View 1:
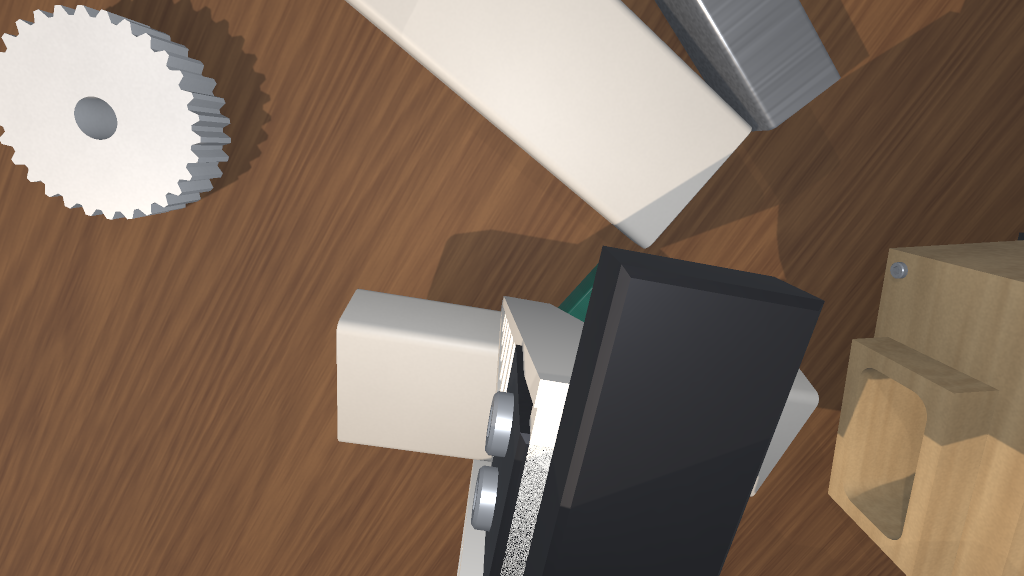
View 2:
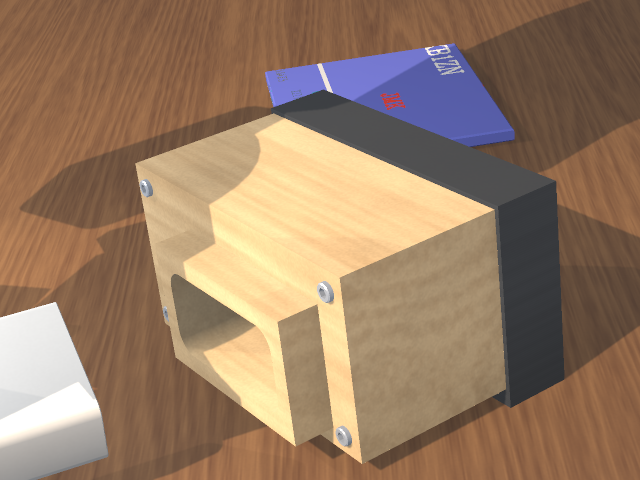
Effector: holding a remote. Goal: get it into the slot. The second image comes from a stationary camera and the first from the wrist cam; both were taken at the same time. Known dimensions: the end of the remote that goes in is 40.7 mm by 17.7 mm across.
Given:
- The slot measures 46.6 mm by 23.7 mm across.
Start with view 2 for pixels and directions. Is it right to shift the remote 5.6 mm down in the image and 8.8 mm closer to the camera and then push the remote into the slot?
No. Tilt the remote's tail end 7° down in the image and 11° closer to the camera, pivoting on its tip. Turn it 15° counterclockwise, as seen from its tail end. Then make that move, and slide it straight in.

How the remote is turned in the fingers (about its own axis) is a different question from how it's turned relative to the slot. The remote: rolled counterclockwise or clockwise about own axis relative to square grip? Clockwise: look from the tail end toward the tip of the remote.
Clockwise
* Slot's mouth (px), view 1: [879, 452]
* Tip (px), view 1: [769, 428]
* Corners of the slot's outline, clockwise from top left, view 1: [862, 361], [930, 401], [898, 549], [840, 491]
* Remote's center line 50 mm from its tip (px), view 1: [598, 403]
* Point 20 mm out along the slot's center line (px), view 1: [811, 456]
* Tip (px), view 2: [81, 377]
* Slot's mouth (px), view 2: [222, 341]
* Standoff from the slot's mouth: 33.5 mm
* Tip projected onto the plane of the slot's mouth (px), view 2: [200, 325]
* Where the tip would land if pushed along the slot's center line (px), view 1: [885, 420]
